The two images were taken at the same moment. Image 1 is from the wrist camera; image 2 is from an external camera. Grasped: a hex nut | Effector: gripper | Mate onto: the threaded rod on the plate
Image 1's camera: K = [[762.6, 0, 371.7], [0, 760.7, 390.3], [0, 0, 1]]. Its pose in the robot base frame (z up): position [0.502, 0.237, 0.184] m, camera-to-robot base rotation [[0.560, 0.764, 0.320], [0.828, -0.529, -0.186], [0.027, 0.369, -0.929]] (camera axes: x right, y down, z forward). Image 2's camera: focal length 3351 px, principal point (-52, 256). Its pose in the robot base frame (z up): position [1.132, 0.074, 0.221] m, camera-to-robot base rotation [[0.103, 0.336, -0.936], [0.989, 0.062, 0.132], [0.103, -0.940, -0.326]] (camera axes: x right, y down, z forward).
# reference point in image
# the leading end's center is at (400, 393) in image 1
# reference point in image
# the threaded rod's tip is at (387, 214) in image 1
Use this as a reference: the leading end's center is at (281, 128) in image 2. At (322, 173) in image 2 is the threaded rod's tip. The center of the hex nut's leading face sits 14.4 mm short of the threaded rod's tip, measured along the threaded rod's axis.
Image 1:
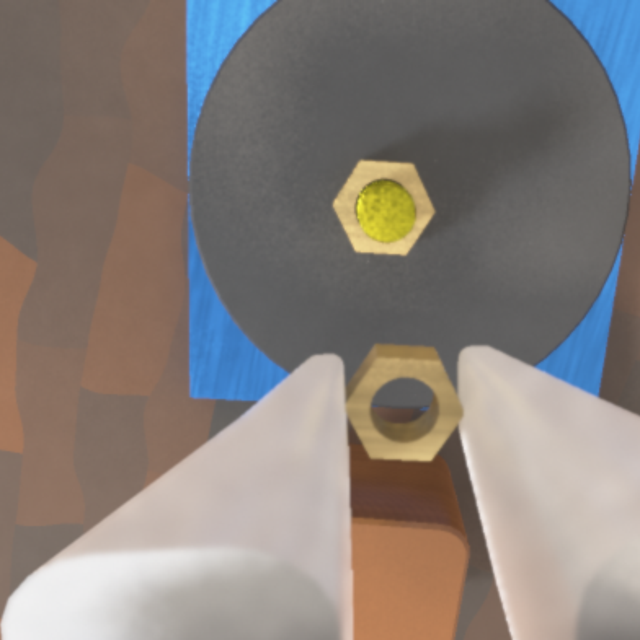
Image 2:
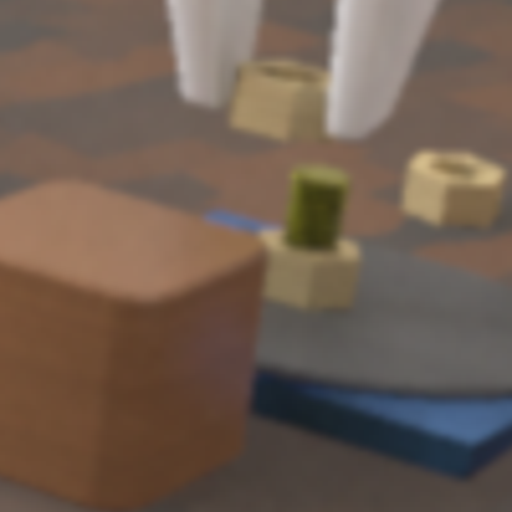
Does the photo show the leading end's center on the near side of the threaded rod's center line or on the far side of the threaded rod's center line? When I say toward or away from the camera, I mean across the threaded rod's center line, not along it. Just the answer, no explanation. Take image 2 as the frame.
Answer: Near side

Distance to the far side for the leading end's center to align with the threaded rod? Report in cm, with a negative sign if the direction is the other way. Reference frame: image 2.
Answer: 3.2

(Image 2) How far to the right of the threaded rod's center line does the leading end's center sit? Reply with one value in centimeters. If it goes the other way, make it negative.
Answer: -0.9

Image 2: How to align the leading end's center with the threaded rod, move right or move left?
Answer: Right
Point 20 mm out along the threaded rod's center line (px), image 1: (393, 223)
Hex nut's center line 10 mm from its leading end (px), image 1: (404, 410)
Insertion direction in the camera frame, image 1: [-0.03, -0.30, 0.95]
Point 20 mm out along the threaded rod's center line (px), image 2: (340, 73)
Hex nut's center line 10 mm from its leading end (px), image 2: (290, 75)
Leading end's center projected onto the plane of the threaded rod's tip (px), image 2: (268, 203)
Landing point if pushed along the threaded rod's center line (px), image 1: (396, 372)
